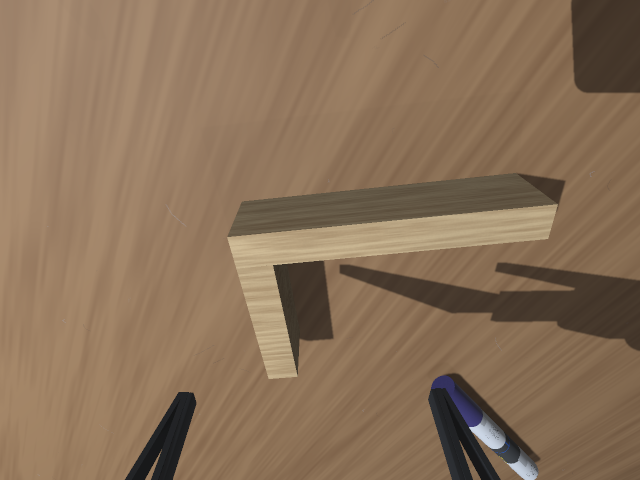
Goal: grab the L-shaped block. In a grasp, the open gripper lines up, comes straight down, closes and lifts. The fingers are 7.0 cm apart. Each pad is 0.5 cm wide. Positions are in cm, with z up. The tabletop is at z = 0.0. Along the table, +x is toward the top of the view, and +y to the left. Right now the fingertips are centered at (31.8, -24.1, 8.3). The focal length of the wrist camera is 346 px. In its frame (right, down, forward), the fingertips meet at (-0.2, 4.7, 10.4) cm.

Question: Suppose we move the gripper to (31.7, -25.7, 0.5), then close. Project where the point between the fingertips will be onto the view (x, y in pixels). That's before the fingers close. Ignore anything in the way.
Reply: (346, 252)

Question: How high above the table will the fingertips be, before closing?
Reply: 0.5 cm

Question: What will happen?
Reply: A finger hits the L-shaped block on the way in.

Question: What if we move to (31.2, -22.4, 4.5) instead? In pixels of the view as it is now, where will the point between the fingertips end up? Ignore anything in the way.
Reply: (270, 320)

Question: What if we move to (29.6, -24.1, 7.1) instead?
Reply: (312, 402)

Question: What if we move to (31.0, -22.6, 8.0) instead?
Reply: (265, 403)

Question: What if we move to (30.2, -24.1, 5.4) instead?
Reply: (313, 355)

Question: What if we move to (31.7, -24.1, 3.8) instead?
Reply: (313, 298)

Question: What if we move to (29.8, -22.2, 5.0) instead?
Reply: (267, 354)

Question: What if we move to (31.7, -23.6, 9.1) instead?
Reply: (292, 426)

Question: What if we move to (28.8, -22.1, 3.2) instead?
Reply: (270, 336)
